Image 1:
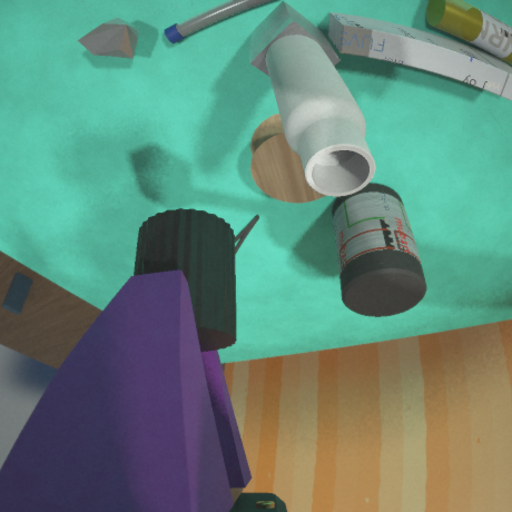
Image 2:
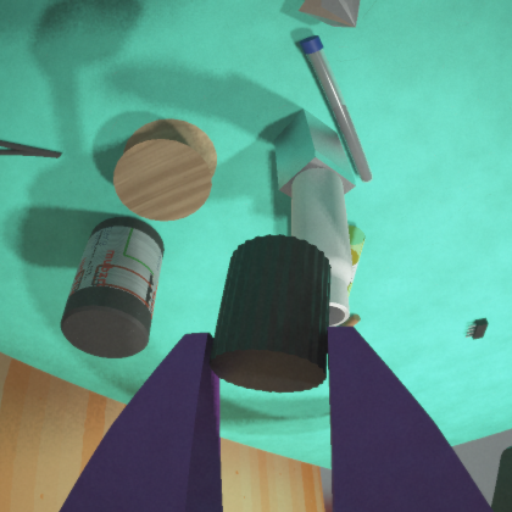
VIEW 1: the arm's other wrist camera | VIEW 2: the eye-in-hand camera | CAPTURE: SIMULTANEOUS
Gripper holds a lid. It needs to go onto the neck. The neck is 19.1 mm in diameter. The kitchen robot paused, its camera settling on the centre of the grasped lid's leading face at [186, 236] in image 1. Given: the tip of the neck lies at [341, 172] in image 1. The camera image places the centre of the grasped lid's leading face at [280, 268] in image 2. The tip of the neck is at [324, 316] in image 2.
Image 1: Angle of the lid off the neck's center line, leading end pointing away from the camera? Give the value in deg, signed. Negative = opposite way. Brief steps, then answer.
If it were straight, the lid would be seen about 53° from end-on
It's seen about 58° from end-on
Its back end leans 58 - 53 = 5° farther from the camera, so its leading end points closer to the camera
So: -5
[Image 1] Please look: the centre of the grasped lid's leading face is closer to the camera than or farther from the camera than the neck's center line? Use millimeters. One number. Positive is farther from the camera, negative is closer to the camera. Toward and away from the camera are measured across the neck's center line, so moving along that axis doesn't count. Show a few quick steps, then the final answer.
Image 1: leading end at [186, 236], neck at [341, 172]
Image 2: leading end at [280, 268], neck at [324, 316]
Let g be the gap along the axis, d the offset away from image 1's camera, and s the offset to the right in image 1
s ≈ -42.8 mm
In image 1 it looks 3.5 mm out along the axis: 0.7 g + 0.67 d + 0.24 s = 3.5
In image 2 it looks -10.7 mm across the axis (right is positive): -1.0 d = -10.7
Solving: g = 9.4 mm, d = 10.7 mm
So: 10.7
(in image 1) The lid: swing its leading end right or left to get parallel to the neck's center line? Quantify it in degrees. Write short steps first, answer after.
Leading end at [186, 236]
10 mm back along its center line: [184, 269]
If it were straight, that would be at [184, 267]
The difference has a component of 0.4 px left
At about 3.72 px/mm, that's 0.4 / 3.72 = 0.1 mm
Its back end leans asin(0.1 / 10) = 1° that way, so its leading end points right
So: 1 degree left
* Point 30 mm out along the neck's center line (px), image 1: [368, 271]
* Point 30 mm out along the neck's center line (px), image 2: [327, 393]
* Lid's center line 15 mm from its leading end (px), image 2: [274, 318]
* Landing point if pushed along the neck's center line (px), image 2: [281, 242]
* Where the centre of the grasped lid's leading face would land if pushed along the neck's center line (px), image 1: [188, 211]
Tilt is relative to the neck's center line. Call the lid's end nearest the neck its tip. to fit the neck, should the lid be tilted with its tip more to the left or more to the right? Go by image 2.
left
